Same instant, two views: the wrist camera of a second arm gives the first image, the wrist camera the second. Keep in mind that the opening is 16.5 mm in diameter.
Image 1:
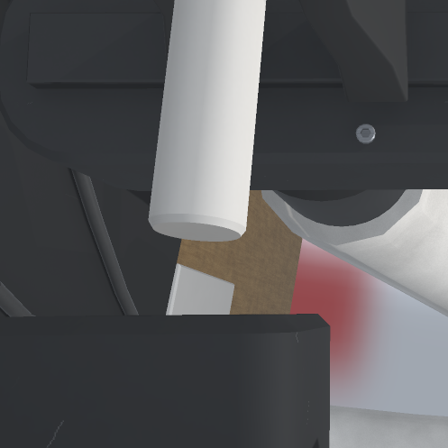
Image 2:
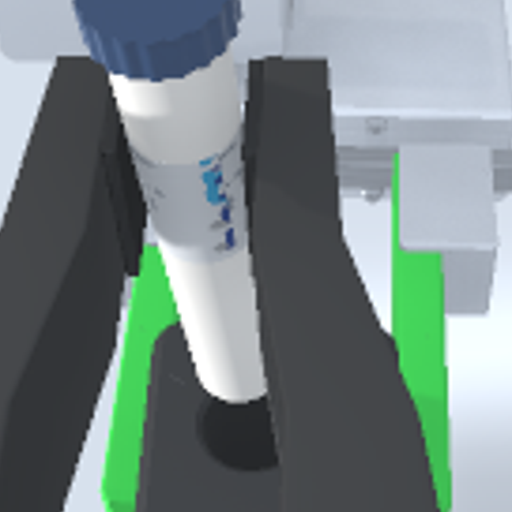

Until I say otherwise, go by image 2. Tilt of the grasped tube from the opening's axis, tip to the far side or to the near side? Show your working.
If it were straight, the grasped tube would be seen about 32° from end-on
It's seen about 26° from end-on
Its tail end leans 32 - 26 = 6° to the near side, so its tip points to the far side
Answer: Far side

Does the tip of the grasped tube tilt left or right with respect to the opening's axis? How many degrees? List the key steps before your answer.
Tip at (240, 365)
50 mm back along its center line: (198, 187)
If it were straight, that would be at (218, 150)
The difference has a component of 22.8 px left
At about 8.17 px/mm, that's 22.8 / 8.17 = 2.8 mm
Its tail end leans asin(2.8 / 50) = 3° that way, so its tip points right
Answer: Right, 3 deg

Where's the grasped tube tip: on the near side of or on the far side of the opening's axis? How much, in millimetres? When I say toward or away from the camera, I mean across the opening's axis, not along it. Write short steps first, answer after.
Image 2: tip at (240, 365), opening at (252, 422)
Image 1: tip at (197, 232), opening at (193, 315)
Let g be the gap along the axis, d the offset away from image 2's camera, and s the offset to the right in image 2
s ≈ -0.9 mm
In image 2 it looks 9.0 mm out along the axis: 0.5 g + 0.87 d = 9.0
In image 1 it looks 11.6 mm out along the axis: 1.0 g = 11.6
Solving: g = 11.6 mm, d = 3.7 mm
Answer: Far side, 3.7 mm

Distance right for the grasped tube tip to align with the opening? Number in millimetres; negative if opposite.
0.9
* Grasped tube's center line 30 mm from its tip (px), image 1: (217, 39)
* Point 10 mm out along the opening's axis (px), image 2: (248, 391)
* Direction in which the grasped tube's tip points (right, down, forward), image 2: [0.02, 0.57, 0.82]
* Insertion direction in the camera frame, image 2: [-0.02, 0.66, 0.75]
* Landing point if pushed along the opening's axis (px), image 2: (244, 403)
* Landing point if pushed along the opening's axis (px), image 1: (195, 315)
